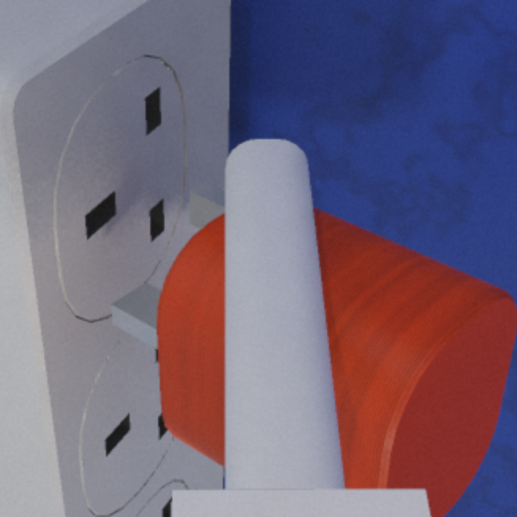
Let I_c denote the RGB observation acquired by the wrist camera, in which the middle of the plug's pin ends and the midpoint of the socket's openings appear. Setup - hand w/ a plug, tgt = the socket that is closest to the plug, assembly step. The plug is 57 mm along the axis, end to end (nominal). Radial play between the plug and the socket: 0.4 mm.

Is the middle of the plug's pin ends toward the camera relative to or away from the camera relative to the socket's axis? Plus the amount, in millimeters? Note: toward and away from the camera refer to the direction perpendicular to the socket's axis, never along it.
0.0 mm
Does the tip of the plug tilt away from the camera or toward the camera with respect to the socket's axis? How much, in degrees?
Away, 10°
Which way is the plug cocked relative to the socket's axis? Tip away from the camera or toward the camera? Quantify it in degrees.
Away, 10°
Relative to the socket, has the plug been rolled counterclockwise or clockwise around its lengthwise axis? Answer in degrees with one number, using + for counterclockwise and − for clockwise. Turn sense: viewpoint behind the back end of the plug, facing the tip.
-1
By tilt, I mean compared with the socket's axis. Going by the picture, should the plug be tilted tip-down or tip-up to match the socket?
tip-down
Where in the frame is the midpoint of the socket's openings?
(125, 193)
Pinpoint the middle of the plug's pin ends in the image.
(159, 281)
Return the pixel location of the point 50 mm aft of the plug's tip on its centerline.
(410, 413)
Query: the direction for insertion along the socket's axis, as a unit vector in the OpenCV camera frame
[-0.88, -0.33, 0.35]
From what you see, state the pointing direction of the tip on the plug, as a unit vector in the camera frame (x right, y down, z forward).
[-0.76, -0.42, 0.50]
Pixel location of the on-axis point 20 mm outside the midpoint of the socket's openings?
(229, 227)
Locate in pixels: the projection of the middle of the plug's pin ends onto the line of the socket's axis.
(182, 211)
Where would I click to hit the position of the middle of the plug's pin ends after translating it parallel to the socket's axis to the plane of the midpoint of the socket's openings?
(103, 261)
